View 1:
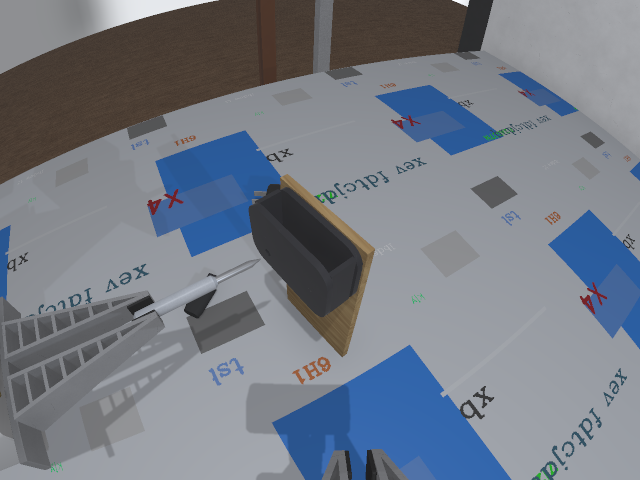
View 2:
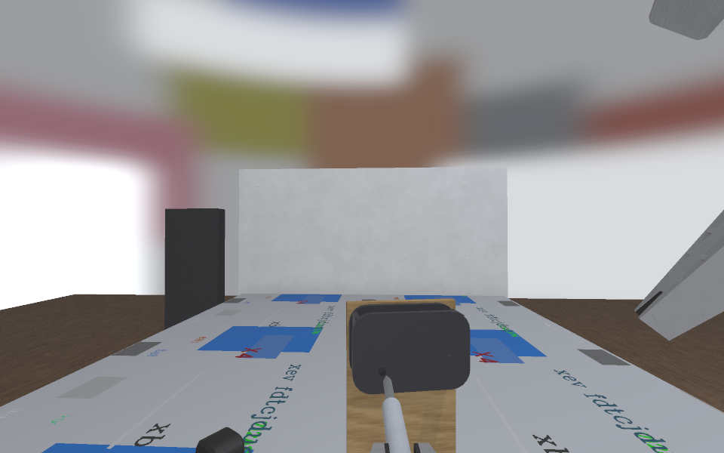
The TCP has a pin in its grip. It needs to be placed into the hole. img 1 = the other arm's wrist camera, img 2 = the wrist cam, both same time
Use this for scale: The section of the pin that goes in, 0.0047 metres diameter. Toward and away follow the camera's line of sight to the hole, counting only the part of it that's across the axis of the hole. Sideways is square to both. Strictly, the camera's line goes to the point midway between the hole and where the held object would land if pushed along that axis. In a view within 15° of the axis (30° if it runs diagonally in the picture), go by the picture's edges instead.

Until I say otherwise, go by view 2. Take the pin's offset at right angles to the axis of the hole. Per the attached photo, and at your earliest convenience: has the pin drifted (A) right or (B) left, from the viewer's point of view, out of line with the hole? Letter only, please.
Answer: A
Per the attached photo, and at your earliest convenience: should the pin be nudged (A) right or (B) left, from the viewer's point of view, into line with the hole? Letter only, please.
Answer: B
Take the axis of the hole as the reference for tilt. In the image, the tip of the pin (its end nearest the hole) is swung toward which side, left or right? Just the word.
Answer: right
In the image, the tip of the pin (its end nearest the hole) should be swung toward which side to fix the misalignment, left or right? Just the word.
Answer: left
